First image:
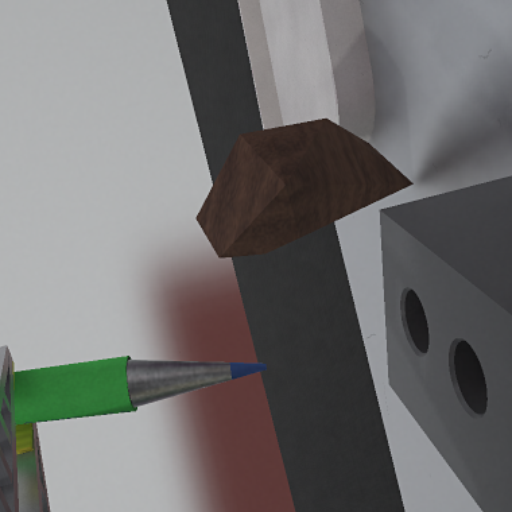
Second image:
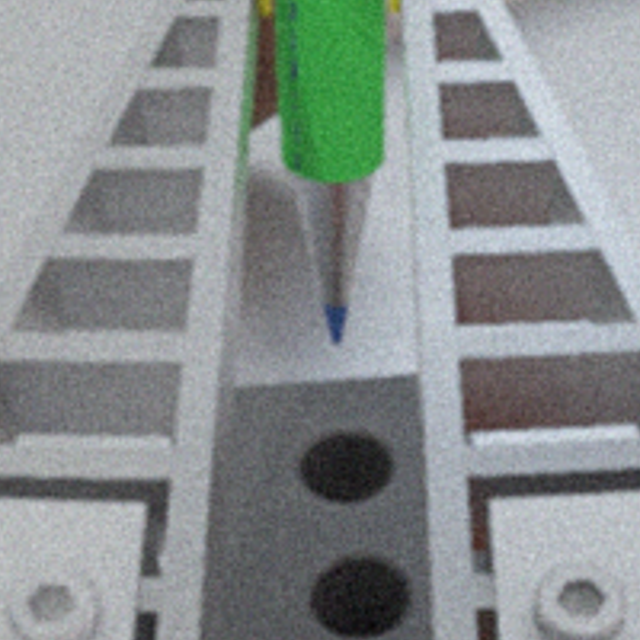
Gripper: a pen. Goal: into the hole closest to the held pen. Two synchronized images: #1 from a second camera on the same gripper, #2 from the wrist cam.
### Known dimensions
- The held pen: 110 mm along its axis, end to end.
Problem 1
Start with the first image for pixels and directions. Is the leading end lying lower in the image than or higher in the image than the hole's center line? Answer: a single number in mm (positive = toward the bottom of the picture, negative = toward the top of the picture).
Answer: 2.1
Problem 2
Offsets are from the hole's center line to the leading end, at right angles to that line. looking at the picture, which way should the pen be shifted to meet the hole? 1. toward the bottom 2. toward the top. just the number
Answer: 2
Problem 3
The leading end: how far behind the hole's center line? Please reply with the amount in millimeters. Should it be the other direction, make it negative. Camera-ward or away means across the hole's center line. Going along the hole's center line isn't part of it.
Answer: -2.3
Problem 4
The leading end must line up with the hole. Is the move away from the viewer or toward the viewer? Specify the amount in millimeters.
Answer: 2.3 mm away
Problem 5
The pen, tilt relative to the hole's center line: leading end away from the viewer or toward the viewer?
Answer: Toward
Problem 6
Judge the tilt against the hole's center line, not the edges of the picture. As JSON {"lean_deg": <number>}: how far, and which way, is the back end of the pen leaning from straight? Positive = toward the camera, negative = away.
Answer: {"lean_deg": -6}
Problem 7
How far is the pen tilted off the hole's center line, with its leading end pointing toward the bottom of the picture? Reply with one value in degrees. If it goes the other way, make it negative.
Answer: 5
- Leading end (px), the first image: (266, 366)
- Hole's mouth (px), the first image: (414, 322)
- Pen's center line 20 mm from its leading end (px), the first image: (157, 380)
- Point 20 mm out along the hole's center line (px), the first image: (296, 348)
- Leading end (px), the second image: (336, 342)
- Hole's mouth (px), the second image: (345, 464)
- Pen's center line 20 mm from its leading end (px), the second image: (333, 194)
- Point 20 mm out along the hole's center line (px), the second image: (342, 359)
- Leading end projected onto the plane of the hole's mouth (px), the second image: (342, 483)
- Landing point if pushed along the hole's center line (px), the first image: (421, 333)
